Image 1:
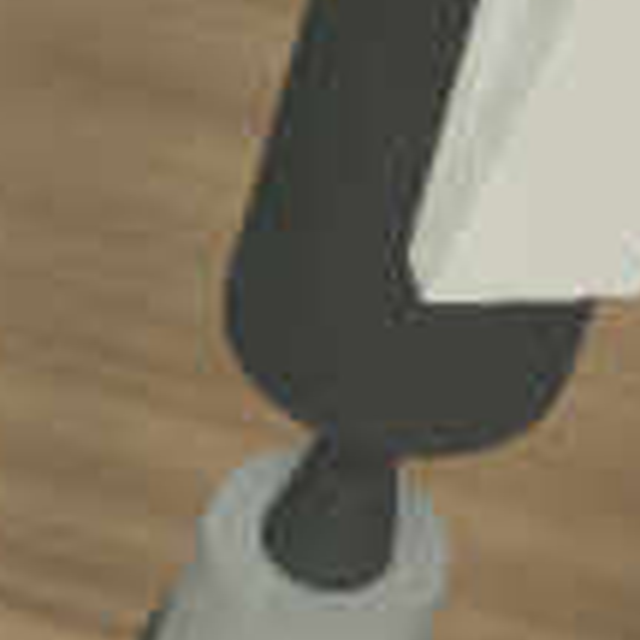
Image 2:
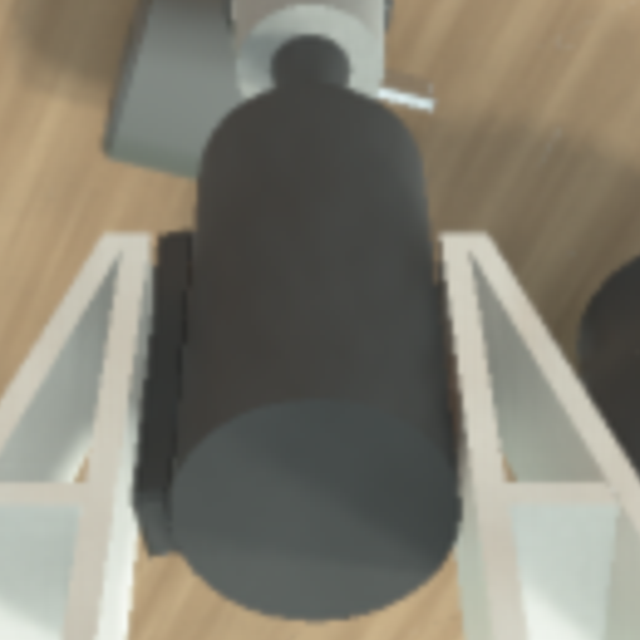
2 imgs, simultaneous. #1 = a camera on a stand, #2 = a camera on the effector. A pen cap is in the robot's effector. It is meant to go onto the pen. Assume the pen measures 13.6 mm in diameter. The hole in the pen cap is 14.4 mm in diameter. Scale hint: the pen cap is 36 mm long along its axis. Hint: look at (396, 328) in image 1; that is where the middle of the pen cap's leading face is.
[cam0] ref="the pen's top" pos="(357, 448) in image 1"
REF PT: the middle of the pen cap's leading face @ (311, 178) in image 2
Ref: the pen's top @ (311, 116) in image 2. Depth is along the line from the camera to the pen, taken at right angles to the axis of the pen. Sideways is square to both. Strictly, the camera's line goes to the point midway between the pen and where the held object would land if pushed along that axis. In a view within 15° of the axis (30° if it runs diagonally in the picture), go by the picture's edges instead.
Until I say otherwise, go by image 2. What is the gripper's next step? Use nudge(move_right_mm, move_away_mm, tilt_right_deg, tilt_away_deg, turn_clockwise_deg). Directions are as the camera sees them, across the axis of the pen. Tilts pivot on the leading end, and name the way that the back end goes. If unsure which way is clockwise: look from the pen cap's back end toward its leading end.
nudge(0.2, 0.0, 0, 0, 0)
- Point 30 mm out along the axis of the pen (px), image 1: (492, 39)
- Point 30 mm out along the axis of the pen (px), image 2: (318, 353)
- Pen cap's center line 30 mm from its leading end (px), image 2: (314, 447)
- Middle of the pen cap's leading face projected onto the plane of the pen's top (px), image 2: (309, 115)
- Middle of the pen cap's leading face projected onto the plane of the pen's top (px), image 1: (357, 445)
